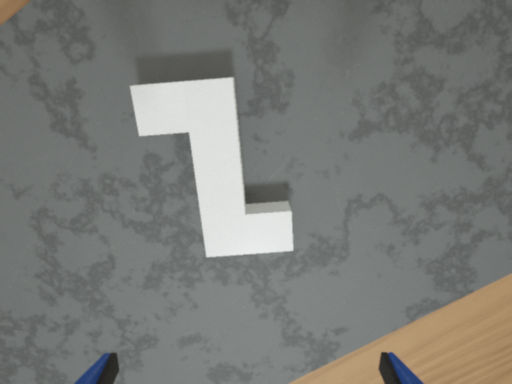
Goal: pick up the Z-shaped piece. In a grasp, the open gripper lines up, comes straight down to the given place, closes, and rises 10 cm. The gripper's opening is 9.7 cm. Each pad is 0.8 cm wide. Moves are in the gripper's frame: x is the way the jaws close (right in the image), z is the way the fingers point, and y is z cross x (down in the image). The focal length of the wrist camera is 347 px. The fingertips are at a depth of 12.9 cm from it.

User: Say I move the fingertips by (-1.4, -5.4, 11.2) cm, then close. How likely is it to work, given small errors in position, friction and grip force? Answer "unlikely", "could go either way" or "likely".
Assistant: likely

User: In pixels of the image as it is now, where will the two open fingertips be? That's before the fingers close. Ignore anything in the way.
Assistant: (150, 151) and (305, 152)

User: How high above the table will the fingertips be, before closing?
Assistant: 1.2 cm

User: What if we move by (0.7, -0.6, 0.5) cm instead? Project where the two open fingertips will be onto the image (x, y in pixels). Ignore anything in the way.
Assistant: (140, 339) and (395, 338)

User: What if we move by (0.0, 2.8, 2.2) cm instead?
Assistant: (143, 371) and (355, 371)

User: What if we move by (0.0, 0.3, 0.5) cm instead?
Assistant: (124, 357) and (374, 357)

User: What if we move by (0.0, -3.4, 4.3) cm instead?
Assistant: (143, 227) and (355, 228)

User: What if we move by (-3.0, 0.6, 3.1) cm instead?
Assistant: (79, 317) and (290, 317)

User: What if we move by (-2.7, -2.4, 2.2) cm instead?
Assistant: (64, 271) and (302, 272)

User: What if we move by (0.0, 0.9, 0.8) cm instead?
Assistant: (128, 362) and (369, 362)

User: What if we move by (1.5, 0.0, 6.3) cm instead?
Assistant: (188, 269) and (366, 269)
